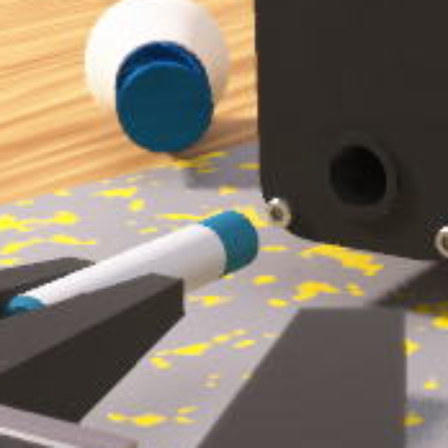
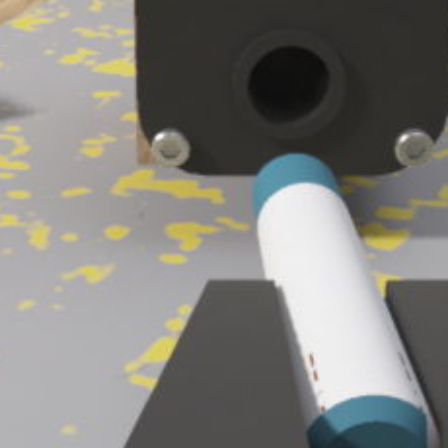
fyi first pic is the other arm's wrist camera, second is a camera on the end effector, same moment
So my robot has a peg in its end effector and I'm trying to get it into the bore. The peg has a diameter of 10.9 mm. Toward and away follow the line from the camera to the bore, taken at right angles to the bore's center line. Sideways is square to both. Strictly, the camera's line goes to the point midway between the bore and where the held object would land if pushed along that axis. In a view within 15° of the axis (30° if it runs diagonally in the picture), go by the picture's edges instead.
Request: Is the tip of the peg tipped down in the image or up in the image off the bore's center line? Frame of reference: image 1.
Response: Down
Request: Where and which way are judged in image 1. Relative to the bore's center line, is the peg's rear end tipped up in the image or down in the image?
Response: Up
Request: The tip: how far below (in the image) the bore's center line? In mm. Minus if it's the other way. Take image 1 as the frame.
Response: 0.0
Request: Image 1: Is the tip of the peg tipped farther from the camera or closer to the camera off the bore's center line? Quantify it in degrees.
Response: Farther, 2 deg
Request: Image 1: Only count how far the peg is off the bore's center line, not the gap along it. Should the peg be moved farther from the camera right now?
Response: No
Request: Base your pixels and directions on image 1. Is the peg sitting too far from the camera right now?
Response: Yes
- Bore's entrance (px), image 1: [357, 177]
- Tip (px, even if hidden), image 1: [238, 237]
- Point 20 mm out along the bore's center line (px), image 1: [306, 203]
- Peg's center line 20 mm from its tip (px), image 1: [175, 265]
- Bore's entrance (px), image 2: [289, 86]
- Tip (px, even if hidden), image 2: [293, 190]
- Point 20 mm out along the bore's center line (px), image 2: [301, 127]
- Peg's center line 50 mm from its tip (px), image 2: [353, 397]
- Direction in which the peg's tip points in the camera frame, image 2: [-0.01, -0.35, 0.94]
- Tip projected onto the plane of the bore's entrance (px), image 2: [272, 96]
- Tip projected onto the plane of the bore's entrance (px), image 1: [346, 182]
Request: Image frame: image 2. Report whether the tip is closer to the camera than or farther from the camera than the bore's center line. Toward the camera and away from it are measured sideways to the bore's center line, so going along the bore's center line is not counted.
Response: Farther
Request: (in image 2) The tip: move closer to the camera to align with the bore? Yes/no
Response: Yes
